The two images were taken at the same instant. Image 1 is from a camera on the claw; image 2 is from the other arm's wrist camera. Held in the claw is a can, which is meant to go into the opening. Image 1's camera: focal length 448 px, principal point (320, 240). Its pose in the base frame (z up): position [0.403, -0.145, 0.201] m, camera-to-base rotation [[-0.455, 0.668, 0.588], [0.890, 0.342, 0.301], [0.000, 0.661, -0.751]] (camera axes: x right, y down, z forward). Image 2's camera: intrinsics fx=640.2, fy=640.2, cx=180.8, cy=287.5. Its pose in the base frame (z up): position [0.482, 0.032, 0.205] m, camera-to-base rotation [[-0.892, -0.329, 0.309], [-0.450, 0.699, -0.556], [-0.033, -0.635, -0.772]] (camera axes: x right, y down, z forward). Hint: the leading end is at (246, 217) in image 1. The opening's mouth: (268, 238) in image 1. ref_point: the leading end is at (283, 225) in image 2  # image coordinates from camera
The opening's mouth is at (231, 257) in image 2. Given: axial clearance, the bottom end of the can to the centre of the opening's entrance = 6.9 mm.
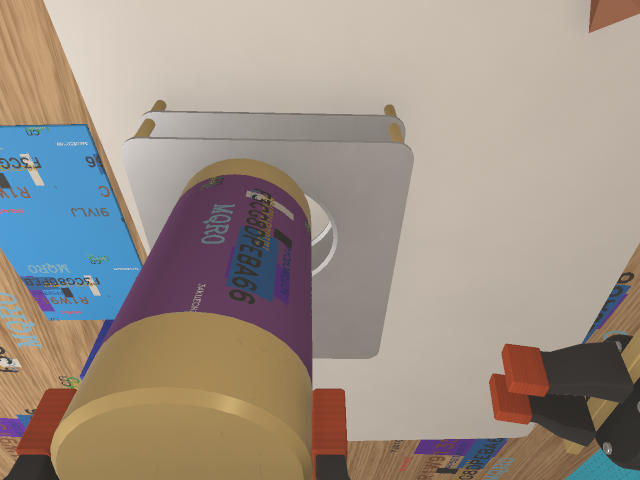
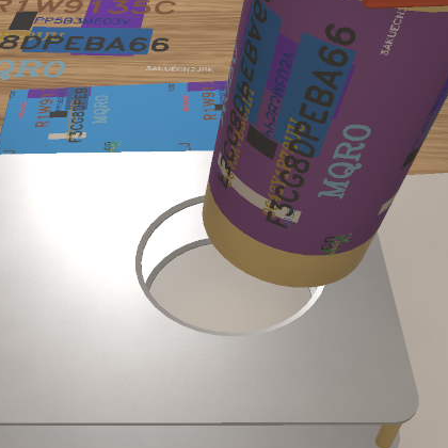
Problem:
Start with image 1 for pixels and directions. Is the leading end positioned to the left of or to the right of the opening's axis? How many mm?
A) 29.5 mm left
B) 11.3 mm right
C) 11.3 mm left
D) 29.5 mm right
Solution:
C
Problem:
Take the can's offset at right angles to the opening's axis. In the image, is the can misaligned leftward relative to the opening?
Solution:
Yes
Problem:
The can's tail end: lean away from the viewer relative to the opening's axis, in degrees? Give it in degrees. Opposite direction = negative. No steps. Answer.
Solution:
-9
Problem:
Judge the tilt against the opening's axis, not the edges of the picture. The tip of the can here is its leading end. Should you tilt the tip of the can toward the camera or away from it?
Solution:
toward
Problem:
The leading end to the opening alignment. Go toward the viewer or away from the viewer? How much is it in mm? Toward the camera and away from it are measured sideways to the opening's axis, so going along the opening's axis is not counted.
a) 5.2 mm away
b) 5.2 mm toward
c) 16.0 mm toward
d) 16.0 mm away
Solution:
d
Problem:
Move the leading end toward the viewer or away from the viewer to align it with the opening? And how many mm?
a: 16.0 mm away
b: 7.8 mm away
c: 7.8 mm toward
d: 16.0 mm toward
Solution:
a
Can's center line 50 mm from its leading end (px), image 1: (228, 291)
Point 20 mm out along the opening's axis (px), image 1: (264, 268)
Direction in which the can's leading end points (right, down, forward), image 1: [-0.02, -0.54, 0.84]
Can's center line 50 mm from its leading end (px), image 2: (327, 101)
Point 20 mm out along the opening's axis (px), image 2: (232, 215)
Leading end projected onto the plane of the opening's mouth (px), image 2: (281, 239)
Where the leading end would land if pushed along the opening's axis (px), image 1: (247, 208)
